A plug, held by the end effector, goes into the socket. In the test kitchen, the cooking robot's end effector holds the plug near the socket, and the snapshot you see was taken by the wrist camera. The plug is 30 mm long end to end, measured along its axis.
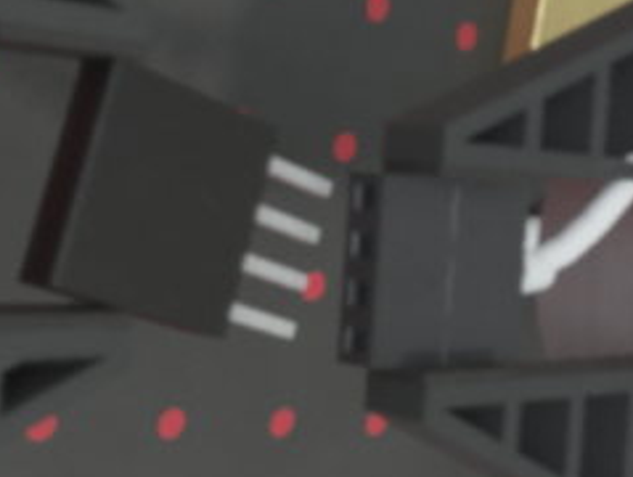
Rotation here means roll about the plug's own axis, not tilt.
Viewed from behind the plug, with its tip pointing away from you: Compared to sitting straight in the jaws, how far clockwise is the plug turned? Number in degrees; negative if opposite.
0

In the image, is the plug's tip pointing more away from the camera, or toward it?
Away

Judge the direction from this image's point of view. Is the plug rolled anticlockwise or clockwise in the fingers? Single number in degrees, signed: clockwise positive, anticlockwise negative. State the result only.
0

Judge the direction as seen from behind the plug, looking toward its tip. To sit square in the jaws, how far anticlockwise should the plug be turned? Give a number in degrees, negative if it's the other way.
0
